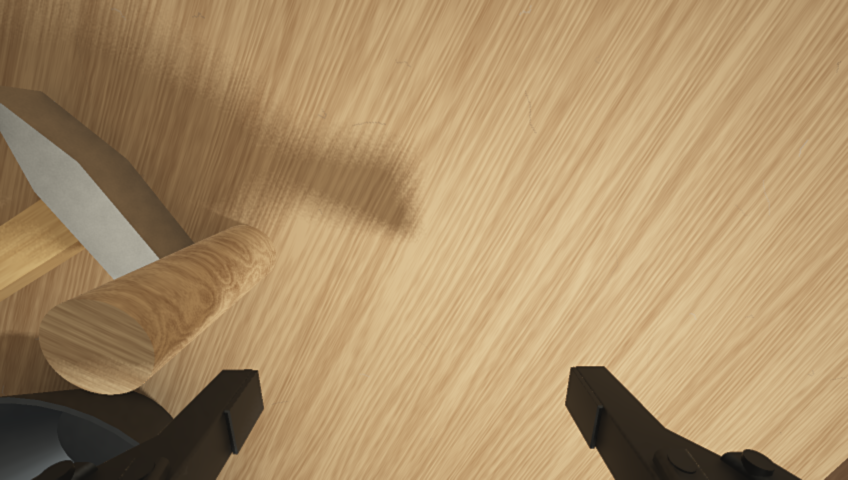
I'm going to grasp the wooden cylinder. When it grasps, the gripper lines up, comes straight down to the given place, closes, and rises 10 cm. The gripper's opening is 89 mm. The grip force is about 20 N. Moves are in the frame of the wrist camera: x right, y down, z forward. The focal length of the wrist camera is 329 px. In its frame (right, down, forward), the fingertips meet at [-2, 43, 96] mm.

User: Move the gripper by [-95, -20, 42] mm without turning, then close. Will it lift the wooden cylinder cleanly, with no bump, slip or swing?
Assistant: Yes
